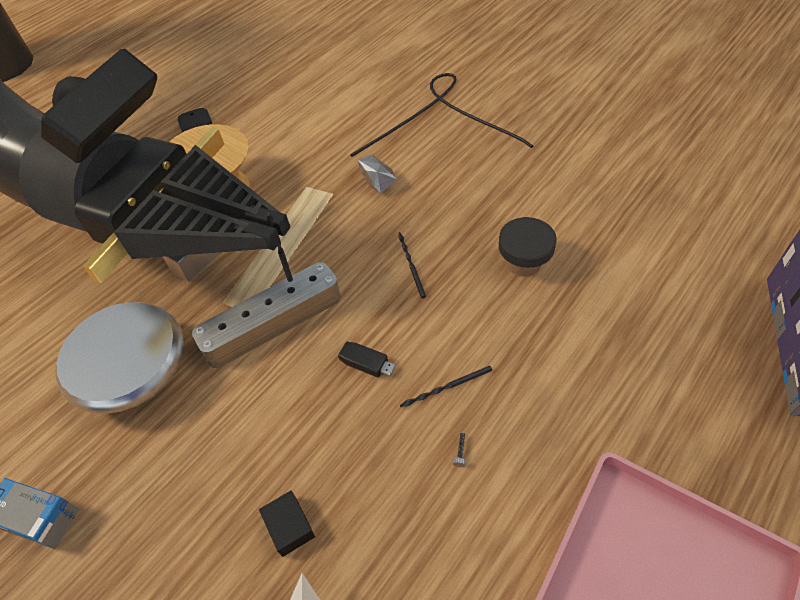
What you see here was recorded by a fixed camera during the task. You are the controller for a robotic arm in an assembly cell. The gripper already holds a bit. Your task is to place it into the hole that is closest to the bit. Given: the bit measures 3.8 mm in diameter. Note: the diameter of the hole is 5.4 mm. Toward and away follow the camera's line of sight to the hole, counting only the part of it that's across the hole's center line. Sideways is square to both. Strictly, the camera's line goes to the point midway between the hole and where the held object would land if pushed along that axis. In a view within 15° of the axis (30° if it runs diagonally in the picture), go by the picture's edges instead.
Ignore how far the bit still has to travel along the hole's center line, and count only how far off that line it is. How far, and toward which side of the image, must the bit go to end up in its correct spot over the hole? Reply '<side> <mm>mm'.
left 2mm

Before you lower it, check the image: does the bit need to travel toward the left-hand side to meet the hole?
Yes

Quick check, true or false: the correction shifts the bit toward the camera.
True

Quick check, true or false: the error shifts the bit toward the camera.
False
